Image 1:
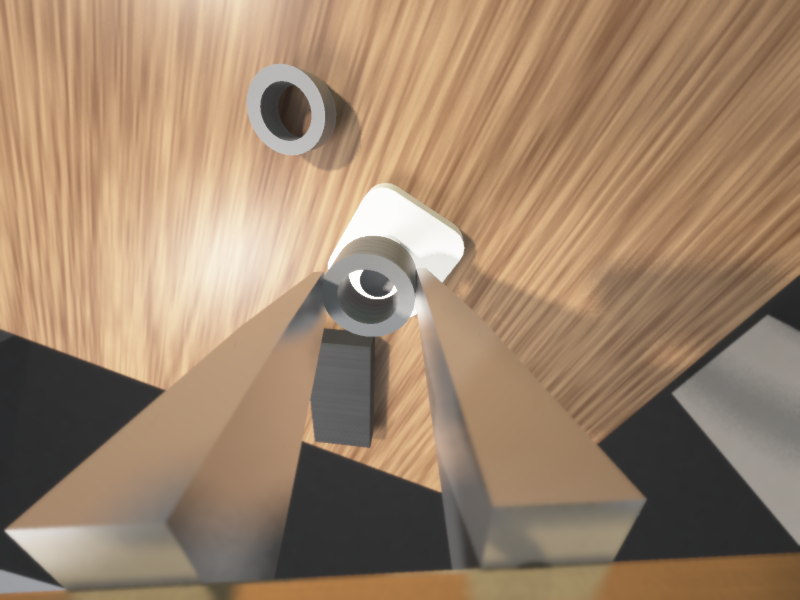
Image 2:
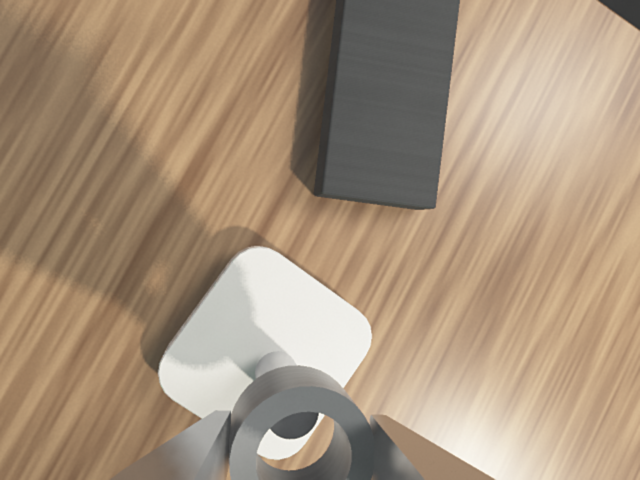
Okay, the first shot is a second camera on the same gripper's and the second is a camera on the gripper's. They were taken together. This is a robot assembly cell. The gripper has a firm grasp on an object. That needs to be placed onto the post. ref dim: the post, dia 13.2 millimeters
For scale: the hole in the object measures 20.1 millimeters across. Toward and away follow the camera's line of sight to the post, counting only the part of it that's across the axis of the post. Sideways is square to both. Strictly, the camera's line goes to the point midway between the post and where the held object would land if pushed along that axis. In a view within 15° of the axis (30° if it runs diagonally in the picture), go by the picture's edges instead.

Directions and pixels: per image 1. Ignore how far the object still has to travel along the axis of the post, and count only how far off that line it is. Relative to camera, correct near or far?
Far

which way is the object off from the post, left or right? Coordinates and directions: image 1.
left
